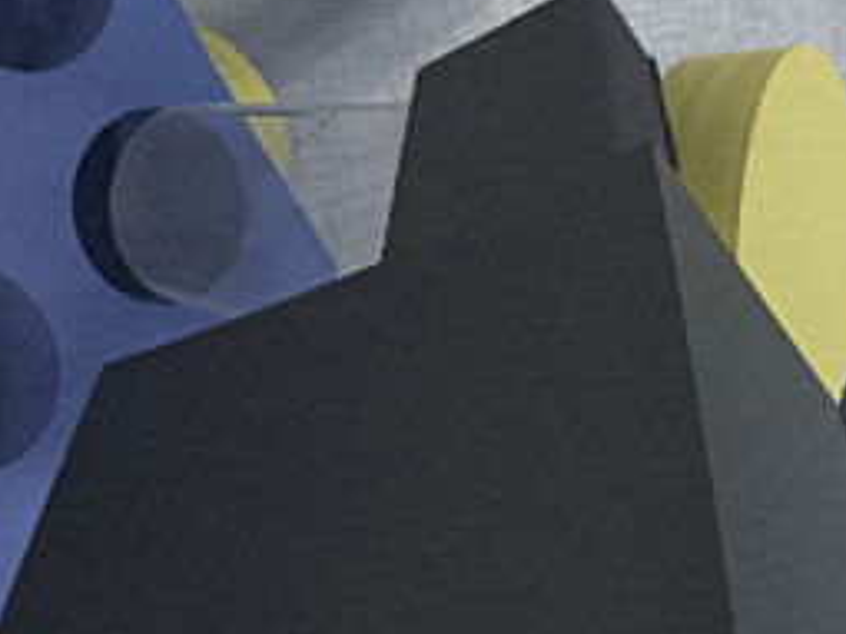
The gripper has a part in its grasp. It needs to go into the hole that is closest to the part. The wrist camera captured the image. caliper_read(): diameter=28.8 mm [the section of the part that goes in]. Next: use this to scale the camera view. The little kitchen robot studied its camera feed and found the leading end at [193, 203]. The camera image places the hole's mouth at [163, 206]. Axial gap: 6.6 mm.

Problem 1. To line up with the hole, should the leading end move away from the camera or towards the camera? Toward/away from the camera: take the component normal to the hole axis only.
Towards
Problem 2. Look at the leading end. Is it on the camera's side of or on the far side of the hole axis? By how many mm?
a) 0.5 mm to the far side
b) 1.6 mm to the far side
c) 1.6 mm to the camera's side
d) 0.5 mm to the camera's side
b
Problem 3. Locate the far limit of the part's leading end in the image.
[264, 202]
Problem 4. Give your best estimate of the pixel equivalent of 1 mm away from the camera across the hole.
5.9
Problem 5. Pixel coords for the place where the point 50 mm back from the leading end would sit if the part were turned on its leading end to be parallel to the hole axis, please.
[436, 197]
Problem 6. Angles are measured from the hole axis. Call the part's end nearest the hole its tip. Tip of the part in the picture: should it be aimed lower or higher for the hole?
lower
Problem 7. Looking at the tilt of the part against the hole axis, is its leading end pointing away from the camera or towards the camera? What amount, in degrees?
Towards, 5°
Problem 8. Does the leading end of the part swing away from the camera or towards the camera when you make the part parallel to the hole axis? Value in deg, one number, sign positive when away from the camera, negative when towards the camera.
5
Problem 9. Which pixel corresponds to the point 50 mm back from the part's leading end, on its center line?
[465, 235]
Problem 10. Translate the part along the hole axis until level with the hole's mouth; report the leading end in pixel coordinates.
[172, 203]
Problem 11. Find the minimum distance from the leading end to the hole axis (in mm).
1.7 mm
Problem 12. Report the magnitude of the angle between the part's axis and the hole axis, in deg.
7°
